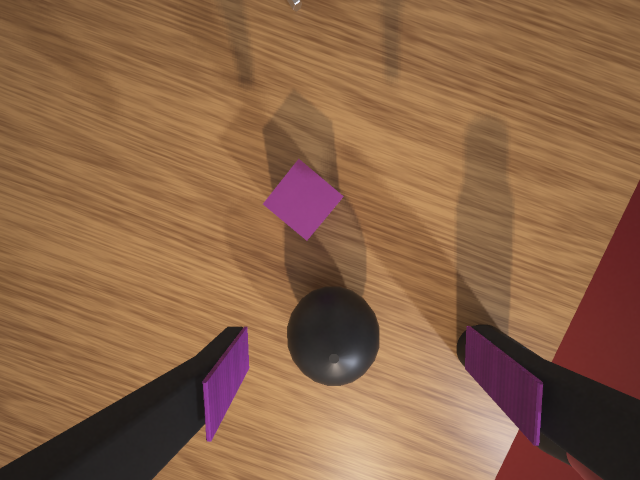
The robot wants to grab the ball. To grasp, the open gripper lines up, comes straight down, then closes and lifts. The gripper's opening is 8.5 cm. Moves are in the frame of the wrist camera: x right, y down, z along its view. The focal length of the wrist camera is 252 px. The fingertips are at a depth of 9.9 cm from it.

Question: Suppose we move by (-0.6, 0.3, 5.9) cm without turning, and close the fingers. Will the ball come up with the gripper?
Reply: Yes.

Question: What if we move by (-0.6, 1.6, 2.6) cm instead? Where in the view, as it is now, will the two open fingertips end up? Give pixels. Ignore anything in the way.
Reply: (251, 358) and (423, 358)

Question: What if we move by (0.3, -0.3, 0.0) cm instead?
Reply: (255, 339) and (472, 338)
